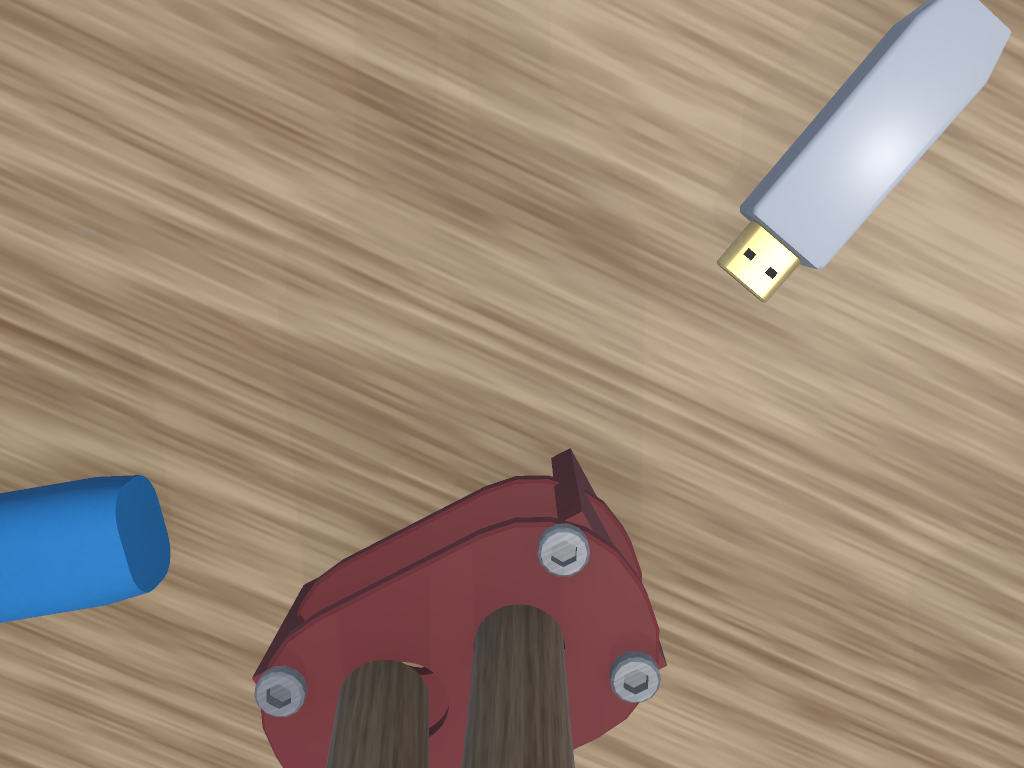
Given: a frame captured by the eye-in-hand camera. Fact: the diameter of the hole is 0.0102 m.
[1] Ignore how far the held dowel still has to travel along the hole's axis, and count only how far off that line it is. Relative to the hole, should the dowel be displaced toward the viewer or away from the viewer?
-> Away from the viewer

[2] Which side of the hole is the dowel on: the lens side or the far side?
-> the lens side

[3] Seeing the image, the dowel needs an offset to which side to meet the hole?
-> The right

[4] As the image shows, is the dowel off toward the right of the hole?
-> No

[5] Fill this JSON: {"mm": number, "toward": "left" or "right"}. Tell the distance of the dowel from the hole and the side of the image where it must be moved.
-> {"mm": 2, "toward": "right"}

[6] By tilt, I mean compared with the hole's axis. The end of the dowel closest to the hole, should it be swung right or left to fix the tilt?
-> It should be swung right.
